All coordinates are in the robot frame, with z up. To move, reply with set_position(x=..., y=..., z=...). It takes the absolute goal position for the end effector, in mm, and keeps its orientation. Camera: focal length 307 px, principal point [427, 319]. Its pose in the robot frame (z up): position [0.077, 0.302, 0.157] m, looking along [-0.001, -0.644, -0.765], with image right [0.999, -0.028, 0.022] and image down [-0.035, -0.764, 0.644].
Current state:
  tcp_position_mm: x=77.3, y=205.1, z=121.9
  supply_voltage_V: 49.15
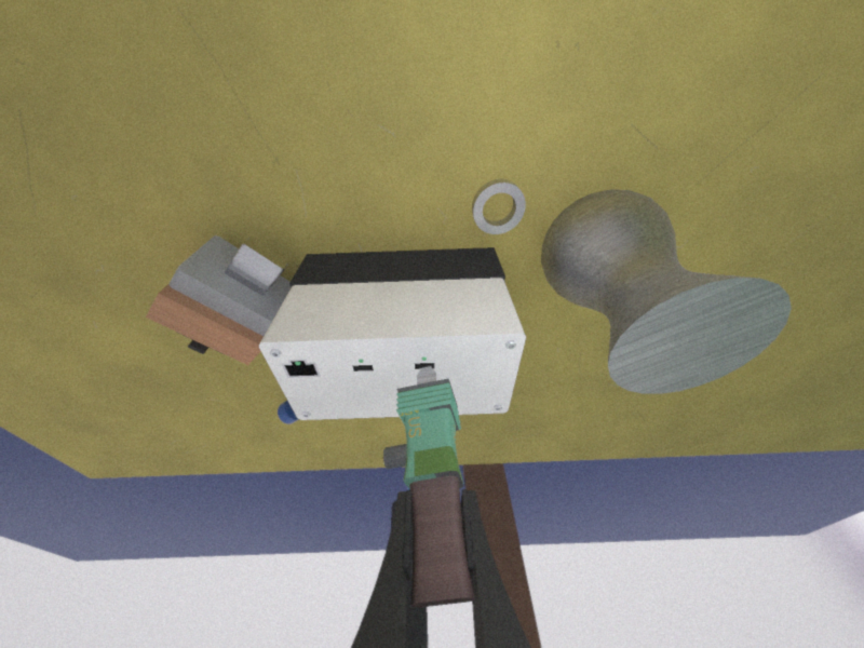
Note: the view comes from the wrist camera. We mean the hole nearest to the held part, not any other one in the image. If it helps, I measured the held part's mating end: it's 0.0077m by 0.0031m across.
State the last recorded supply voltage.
49.15 V

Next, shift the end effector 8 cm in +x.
set_position(x=157.3, y=205.1, z=121.9)

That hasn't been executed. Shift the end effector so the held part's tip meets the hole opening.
set_position(x=76.5, y=202.5, z=118.2)
